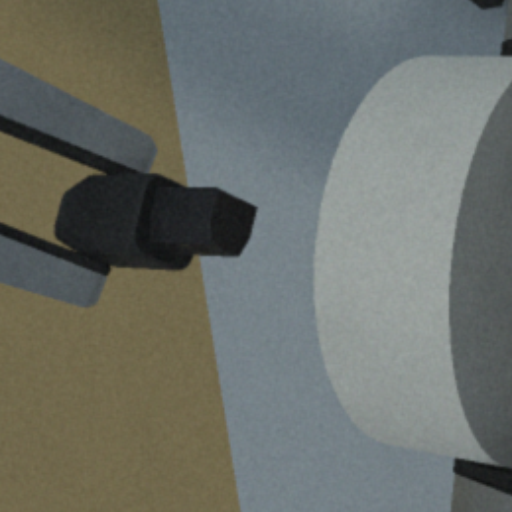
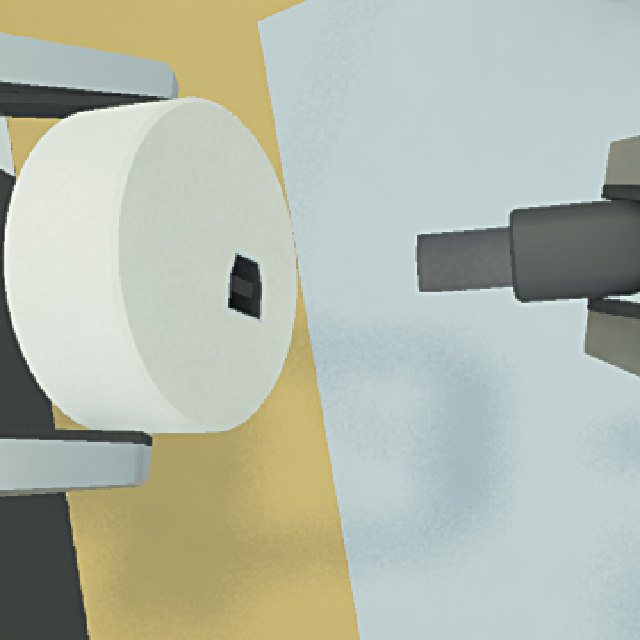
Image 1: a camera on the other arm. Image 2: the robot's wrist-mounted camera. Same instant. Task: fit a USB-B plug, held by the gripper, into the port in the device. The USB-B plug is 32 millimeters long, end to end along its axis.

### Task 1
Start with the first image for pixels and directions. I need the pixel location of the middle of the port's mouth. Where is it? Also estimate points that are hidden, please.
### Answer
(447, 245)

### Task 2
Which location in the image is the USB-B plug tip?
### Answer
(232, 223)

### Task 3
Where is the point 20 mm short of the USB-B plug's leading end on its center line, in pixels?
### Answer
(132, 222)

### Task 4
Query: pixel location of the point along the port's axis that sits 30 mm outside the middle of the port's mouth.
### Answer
(248, 226)

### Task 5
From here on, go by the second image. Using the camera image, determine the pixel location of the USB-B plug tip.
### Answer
(423, 264)

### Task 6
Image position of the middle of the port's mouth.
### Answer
(246, 286)

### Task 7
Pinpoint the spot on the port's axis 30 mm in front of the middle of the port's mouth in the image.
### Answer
(446, 272)

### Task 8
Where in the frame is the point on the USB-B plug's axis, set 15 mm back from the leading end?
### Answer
(541, 254)

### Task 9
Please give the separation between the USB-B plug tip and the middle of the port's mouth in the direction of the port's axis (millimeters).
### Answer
29

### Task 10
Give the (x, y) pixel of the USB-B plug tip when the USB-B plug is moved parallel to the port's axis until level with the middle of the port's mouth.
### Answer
(226, 278)

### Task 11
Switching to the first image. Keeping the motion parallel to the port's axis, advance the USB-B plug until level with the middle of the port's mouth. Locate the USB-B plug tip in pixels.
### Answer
(427, 241)

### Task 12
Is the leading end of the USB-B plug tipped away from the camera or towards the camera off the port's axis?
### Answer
towards

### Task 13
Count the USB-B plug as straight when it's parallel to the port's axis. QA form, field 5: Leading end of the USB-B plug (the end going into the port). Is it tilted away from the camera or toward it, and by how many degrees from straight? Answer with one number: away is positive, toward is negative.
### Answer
-9°

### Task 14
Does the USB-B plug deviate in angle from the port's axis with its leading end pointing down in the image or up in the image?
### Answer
up

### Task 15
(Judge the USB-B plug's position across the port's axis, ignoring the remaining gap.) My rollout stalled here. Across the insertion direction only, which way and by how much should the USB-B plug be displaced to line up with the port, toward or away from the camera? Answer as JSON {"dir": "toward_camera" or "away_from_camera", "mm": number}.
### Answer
{"dir": "away_from_camera", "mm": 5}

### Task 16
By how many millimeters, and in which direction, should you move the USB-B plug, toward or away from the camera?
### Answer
5 mm away from the camera

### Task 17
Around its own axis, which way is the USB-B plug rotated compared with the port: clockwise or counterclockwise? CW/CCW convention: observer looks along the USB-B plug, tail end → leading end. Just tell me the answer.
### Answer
counterclockwise

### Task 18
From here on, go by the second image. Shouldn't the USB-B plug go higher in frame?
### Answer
No

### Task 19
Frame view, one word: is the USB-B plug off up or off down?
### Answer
up

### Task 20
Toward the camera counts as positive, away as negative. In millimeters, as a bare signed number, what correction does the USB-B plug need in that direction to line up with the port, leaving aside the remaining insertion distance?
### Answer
-5

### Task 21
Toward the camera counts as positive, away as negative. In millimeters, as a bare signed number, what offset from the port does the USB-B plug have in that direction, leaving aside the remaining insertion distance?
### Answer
5
